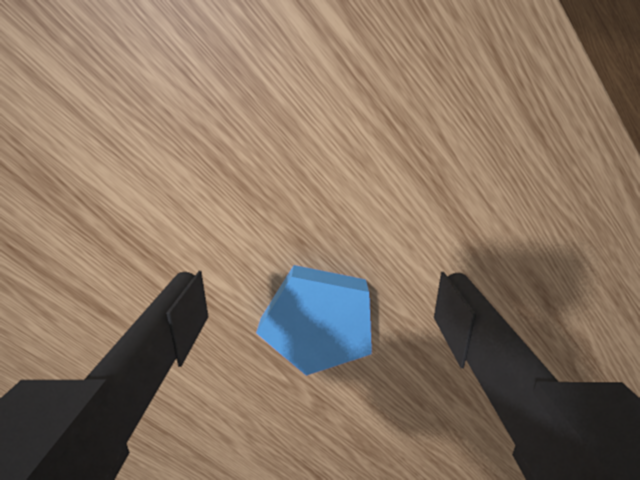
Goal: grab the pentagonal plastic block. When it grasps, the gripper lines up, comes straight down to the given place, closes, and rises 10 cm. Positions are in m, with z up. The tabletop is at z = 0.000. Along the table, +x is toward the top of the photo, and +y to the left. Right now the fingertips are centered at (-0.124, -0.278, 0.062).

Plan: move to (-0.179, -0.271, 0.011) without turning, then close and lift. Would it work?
Yes.

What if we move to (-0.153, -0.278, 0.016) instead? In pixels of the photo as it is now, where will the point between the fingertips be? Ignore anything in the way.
(321, 296)

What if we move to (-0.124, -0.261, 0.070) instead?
(278, 304)

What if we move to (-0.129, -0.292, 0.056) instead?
(349, 298)

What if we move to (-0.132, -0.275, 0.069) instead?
(313, 320)

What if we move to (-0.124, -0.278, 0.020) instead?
(321, 254)

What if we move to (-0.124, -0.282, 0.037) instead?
(327, 268)

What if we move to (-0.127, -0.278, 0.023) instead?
(321, 262)

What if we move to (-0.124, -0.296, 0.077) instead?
(365, 314)
